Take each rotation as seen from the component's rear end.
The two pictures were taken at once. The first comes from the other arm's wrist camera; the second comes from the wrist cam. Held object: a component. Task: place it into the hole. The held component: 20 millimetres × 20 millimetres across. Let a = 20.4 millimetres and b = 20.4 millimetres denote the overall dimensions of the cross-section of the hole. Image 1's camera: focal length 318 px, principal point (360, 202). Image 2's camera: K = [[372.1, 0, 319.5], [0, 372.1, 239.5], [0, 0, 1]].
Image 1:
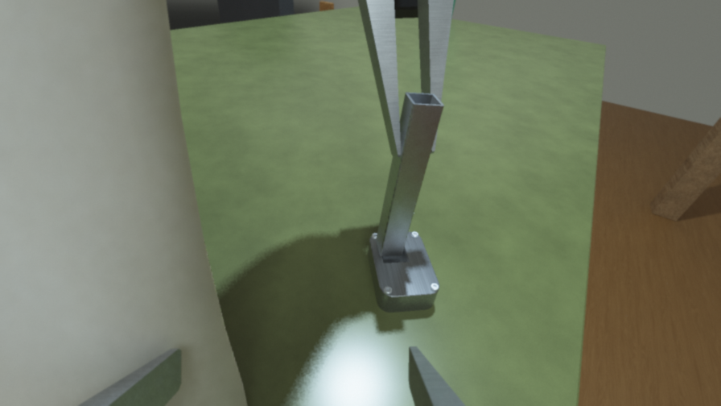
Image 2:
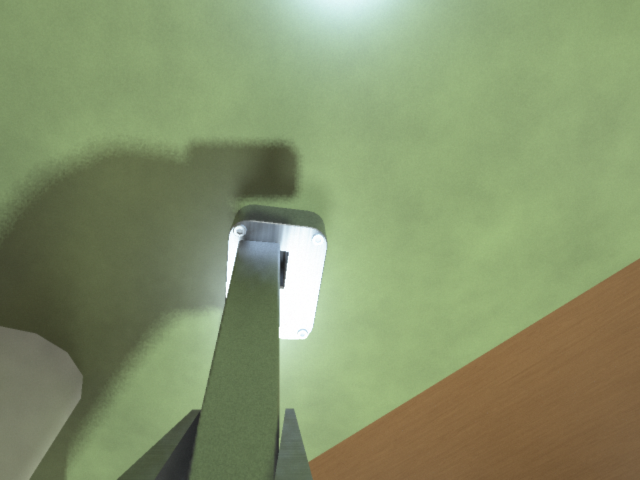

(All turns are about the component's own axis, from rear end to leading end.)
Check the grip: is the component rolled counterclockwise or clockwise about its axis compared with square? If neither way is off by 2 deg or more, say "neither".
Clockwise
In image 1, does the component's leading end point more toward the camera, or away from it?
Away
